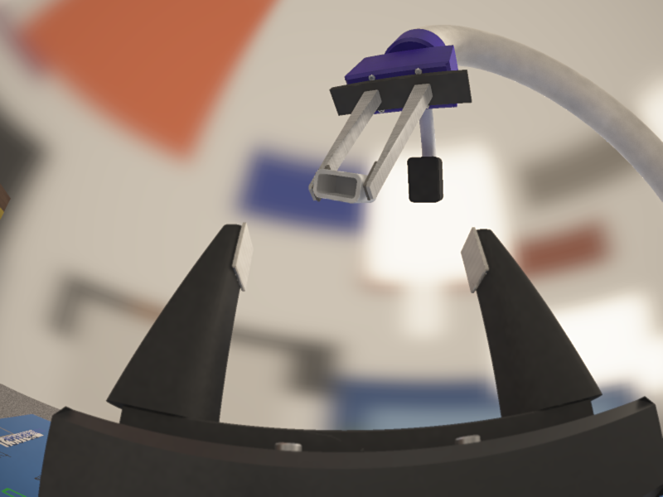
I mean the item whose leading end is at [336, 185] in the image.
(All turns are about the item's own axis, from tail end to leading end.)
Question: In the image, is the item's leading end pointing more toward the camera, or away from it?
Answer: toward

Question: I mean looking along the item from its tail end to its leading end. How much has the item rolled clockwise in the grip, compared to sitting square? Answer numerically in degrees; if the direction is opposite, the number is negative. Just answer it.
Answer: -10
